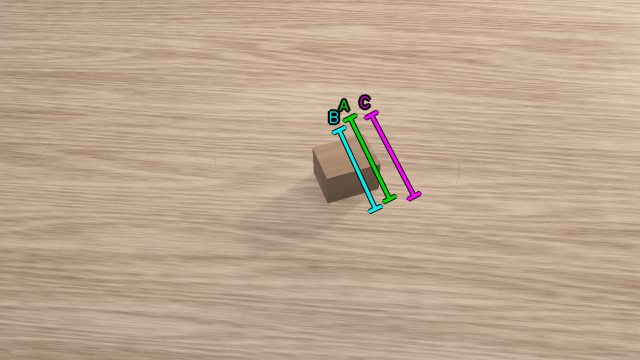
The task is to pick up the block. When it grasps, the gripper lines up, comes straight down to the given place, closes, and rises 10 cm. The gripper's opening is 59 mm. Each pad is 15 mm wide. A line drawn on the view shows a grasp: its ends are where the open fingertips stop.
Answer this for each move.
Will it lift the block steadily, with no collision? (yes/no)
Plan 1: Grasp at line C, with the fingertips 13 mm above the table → no
